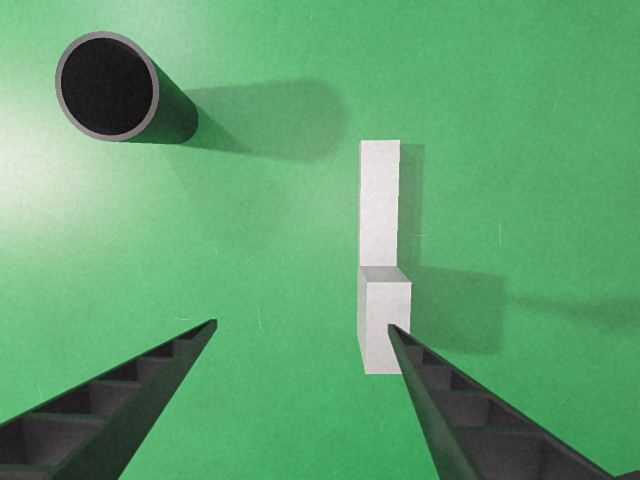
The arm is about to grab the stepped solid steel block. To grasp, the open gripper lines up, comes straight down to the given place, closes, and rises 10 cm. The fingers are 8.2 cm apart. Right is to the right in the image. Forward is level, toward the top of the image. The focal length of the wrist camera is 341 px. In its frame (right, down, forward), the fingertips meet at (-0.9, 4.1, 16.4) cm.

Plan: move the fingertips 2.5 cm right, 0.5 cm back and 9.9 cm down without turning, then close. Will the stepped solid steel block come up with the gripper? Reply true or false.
false
